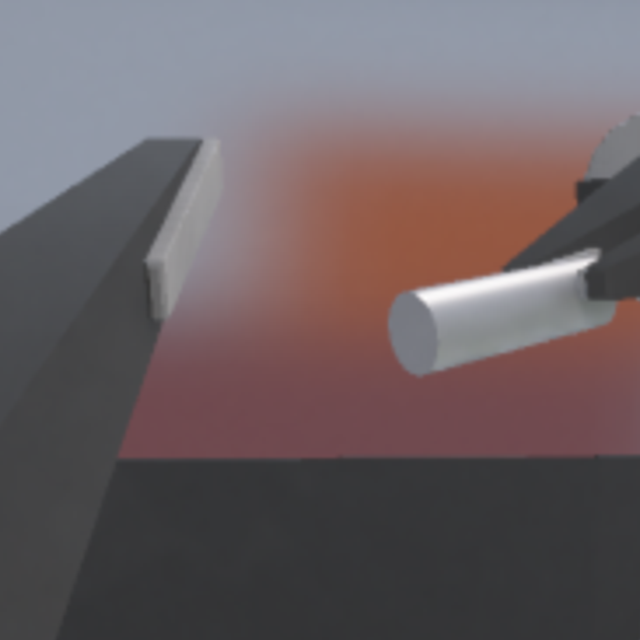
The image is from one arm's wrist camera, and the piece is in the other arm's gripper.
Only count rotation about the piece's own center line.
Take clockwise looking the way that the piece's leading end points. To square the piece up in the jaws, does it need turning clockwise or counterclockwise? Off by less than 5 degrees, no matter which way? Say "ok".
Counterclockwise
